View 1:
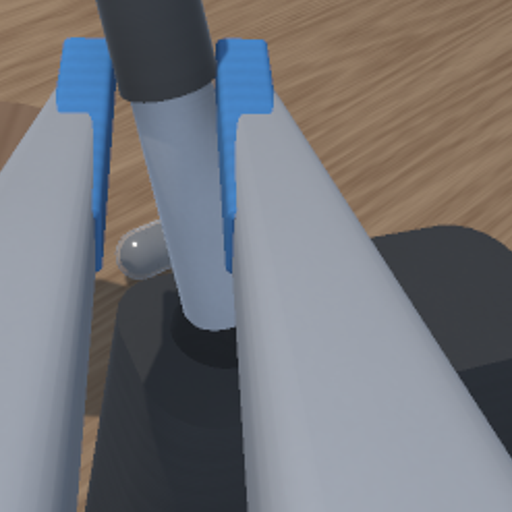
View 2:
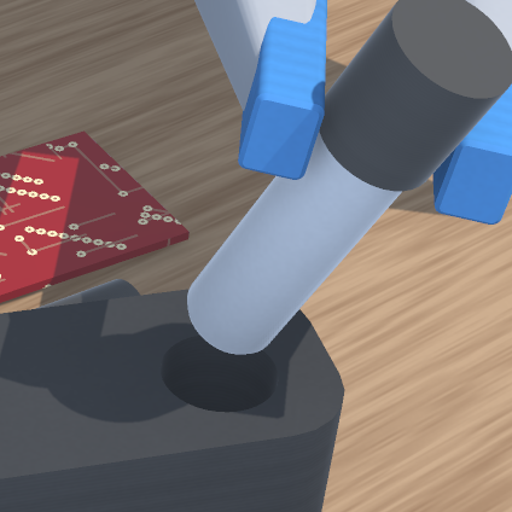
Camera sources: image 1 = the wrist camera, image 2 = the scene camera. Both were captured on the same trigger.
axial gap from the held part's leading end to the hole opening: 6.5 mm

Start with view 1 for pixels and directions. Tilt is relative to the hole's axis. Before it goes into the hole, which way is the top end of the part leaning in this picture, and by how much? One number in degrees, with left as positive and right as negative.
23°
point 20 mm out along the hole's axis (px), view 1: (240, 219)
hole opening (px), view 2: (219, 372)

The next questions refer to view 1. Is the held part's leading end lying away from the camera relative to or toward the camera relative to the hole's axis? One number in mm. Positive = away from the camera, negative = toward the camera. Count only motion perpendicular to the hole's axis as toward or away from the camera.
-2.4

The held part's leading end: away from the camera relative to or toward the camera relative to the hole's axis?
toward

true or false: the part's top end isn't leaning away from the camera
false
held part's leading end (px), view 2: (227, 317)
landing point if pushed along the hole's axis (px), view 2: (221, 359)
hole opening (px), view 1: (217, 330)
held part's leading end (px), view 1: (224, 307)
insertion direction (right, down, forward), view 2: [-0.03, 0.76, 0.65]
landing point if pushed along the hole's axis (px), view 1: (217, 342)
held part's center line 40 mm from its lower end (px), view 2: (404, 103)
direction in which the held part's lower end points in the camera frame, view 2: [-0.36, 0.52, 0.78]
